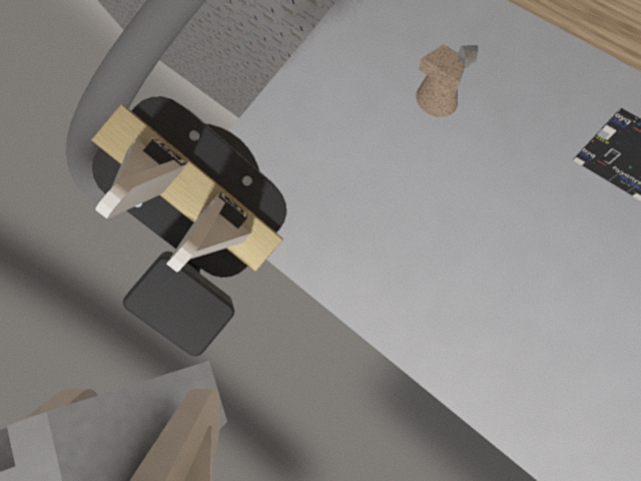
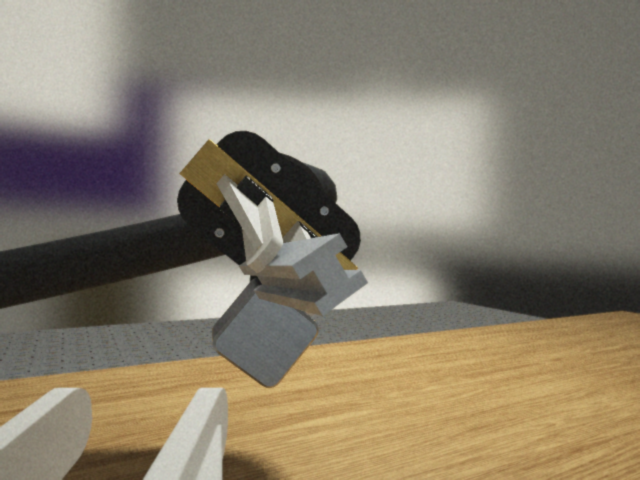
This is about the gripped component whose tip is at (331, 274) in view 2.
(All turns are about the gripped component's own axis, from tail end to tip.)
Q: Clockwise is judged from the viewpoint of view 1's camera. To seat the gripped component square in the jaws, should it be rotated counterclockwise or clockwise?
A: Clockwise

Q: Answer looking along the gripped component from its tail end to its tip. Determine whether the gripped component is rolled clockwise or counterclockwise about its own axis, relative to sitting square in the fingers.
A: Counterclockwise
